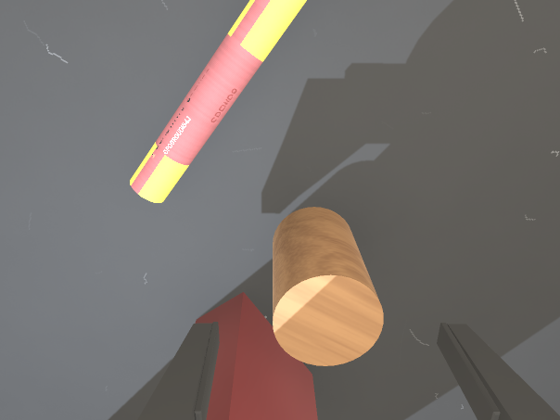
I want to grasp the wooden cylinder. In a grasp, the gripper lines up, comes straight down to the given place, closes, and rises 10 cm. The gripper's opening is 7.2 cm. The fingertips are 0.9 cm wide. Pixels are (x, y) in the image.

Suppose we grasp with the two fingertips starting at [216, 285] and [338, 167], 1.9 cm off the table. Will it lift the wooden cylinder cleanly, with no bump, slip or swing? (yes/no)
no
